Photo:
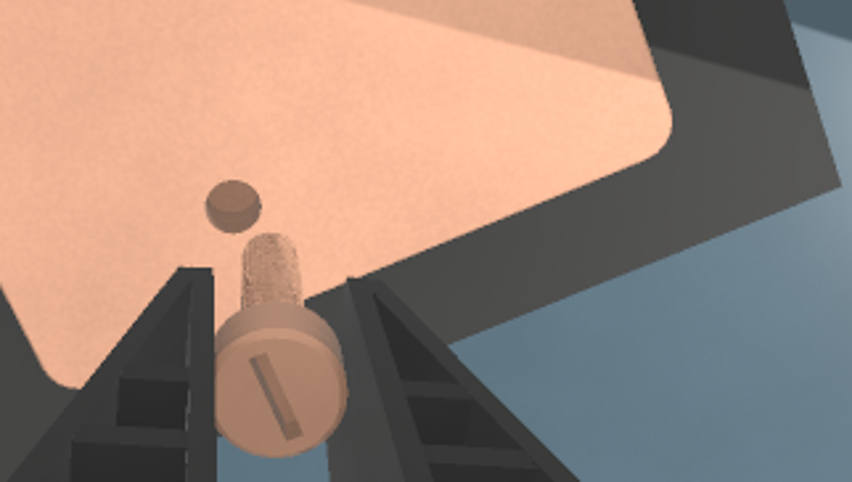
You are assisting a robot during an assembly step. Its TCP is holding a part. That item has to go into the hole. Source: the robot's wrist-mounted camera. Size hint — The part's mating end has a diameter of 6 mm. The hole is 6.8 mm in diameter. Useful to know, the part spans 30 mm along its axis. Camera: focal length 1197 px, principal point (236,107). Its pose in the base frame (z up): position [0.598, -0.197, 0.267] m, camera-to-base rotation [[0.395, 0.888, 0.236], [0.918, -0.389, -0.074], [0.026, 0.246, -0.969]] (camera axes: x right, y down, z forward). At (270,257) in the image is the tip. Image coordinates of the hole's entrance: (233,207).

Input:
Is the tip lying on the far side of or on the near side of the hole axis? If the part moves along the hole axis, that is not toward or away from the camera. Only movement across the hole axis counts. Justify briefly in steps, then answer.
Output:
Tip at (270,257), hole at (233,207)
Gap along the axis ≈ 20.4 mm
Pushed straight in, it lands at (261,195)
Its miss has a component of 8.4 px to the near side
Scale that way ≈ 7.87 px/mm
Offset = 8.4 / 7.87 = 1.1 mm
Answer: Near side

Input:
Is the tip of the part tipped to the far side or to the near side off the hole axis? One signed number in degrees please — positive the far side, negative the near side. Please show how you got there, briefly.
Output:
If it were straight, the part would be seen about 22° from end-on
It's seen about 21° from end-on
Its rear end leans 22 - 21 = 1° to the near side, so its tip points to the far side
Answer: 1

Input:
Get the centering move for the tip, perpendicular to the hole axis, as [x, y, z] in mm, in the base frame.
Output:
[0.0, -3.7, 0.0]

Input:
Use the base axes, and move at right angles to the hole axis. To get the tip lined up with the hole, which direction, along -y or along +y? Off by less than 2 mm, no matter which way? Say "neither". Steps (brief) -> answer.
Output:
Move right ≈ -3.5 mm, along [0.30, 0.95, 0.00]
Move to the far side ≈ 1.1 mm, along [0.95, -0.30, 0.00]
y: -3.5 × 0.95 + 1.1 × -0.3 = -3.7 mm
Answer: -y

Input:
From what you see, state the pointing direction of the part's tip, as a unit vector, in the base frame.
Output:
[0.02, 0.03, -1.00]

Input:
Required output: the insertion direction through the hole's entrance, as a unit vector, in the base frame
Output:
[0.00, 0.00, -1.00]

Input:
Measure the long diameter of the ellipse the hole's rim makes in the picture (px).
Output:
56 px

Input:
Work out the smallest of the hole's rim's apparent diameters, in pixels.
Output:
53 px

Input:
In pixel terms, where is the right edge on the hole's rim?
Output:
(261,204)

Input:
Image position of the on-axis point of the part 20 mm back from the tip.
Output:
(273,341)

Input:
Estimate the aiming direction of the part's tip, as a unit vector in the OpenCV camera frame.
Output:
[0.01, -0.24, 0.97]

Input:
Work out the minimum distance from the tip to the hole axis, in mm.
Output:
3.7 mm
